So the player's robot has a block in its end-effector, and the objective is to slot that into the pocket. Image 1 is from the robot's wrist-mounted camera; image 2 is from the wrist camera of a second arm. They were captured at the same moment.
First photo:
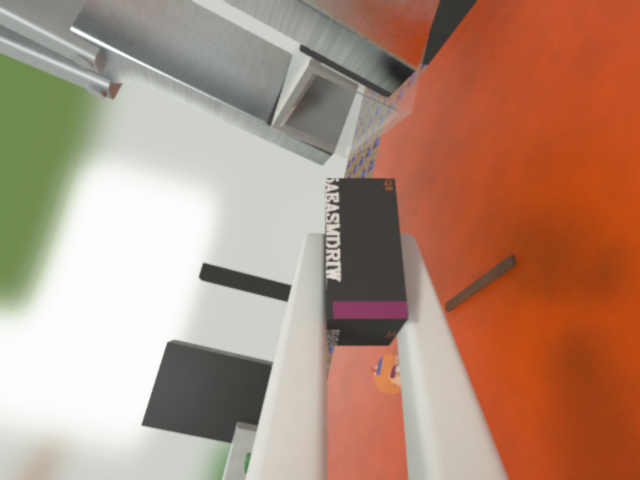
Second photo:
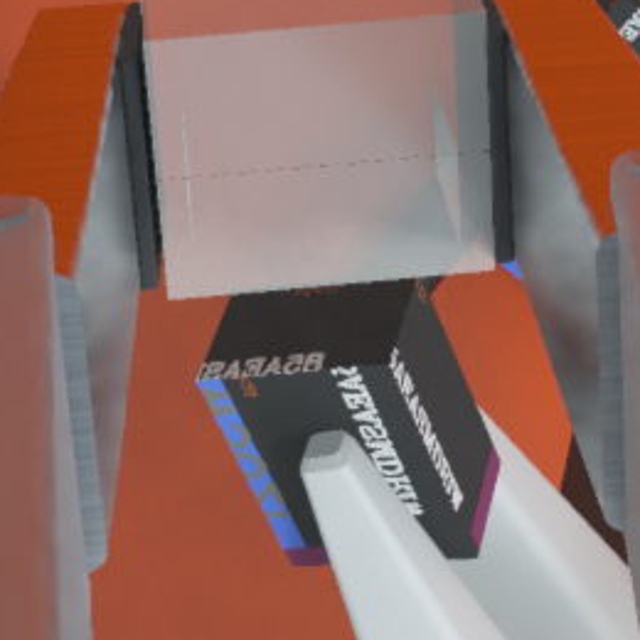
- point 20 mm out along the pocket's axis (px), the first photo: (309, 210)
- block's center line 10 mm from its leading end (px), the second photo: (342, 397)
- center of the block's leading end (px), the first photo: (356, 206)
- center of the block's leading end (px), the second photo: (307, 325)
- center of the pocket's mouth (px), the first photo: (332, 121)
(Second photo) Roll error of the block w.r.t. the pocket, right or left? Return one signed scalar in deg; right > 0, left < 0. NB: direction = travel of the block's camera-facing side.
-22
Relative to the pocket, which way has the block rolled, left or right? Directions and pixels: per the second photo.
left
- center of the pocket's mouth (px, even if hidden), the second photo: (321, 230)
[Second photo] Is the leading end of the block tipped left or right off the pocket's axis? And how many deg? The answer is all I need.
17° left
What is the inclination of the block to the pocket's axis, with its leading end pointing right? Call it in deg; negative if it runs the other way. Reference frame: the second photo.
-17
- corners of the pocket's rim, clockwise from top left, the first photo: (316, 78), (393, 113), (344, 153), (283, 128)
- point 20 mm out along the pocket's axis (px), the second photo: (334, 419)
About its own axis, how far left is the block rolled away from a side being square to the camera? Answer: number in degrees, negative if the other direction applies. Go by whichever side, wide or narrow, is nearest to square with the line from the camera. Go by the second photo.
+31
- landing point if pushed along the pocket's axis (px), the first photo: (371, 141)
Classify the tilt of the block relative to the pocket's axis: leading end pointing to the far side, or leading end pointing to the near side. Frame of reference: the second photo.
near side
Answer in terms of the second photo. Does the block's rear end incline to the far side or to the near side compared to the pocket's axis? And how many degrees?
9° to the far side
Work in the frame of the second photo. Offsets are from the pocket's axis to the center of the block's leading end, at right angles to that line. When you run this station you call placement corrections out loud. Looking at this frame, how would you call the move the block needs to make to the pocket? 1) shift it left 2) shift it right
2
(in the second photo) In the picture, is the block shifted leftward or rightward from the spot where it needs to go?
It's shifted leftward.
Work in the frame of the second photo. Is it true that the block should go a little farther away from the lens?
No
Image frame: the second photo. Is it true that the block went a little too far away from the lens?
Yes
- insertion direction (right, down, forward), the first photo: [0.24, -0.95, 0.22]
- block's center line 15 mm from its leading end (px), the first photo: (359, 272)
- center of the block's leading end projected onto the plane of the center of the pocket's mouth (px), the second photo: (297, 184)
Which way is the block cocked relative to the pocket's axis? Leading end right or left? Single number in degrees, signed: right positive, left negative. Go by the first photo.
-13
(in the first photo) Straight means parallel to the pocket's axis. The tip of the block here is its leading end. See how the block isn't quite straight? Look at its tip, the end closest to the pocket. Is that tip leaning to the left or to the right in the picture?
Left
